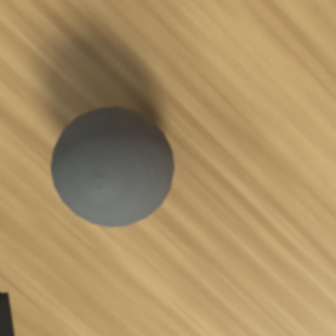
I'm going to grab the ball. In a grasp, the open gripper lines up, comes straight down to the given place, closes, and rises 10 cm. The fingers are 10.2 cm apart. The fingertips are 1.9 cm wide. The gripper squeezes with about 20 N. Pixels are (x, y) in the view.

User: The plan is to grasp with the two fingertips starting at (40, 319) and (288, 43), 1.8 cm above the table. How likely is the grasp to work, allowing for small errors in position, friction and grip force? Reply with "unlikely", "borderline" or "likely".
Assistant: likely
